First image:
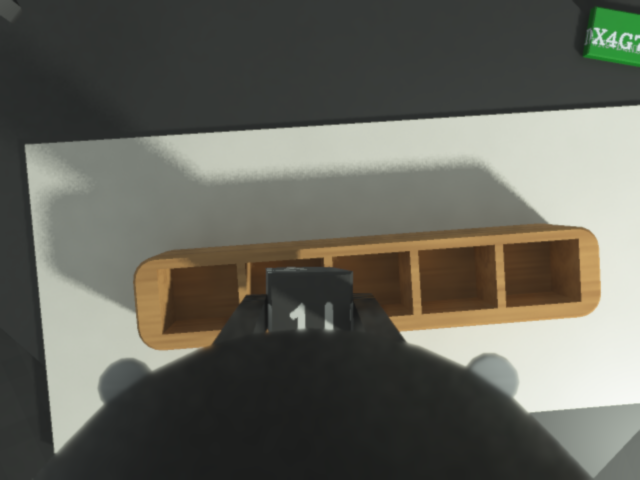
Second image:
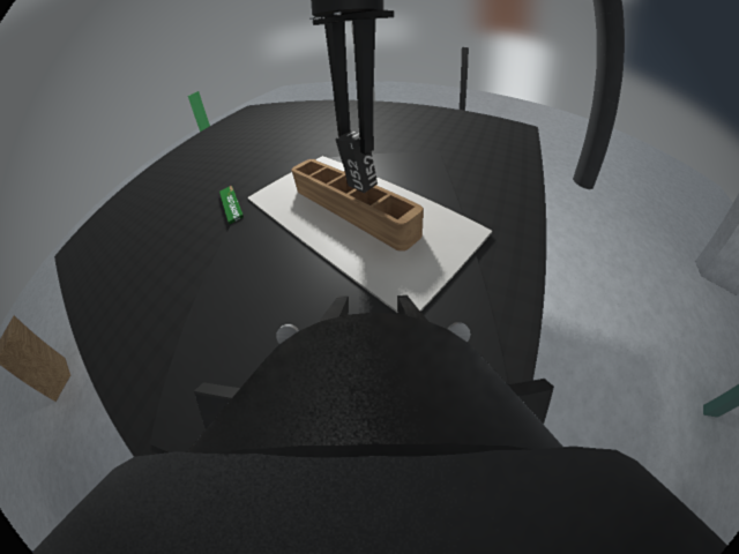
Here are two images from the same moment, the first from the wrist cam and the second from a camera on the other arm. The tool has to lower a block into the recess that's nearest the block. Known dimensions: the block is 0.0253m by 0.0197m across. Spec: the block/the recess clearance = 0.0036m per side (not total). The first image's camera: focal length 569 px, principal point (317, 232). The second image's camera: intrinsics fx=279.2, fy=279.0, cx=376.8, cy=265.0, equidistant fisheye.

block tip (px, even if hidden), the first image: (298, 292)
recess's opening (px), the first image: (286, 292)
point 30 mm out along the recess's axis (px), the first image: (286, 305)
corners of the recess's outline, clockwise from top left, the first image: (244, 263), (323, 257), (328, 321), (249, 327)
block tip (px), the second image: (363, 185)
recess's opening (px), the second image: (368, 194)
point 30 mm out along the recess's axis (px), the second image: (365, 169)
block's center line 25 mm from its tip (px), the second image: (358, 165)
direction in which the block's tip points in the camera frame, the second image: [0.17, 0.64, 0.75]
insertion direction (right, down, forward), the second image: [0.07, 0.66, 0.75]
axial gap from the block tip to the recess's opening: 9.8 mm
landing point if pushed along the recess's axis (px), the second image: (364, 193)
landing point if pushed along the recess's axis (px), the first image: (297, 288)
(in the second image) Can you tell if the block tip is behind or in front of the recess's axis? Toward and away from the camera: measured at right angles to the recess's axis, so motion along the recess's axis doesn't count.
behind
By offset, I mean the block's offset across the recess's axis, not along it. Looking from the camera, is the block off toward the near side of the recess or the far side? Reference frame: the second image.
Far side
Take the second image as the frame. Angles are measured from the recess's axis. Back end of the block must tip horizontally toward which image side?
Right
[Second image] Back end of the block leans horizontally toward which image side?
Left
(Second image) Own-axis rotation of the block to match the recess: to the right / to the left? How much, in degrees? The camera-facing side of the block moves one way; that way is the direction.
3.4° right
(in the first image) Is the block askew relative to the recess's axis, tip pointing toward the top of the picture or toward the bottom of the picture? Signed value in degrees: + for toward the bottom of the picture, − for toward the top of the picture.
5.0
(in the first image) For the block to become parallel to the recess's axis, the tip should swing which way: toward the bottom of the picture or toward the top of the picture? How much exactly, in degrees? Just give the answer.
5.0° up
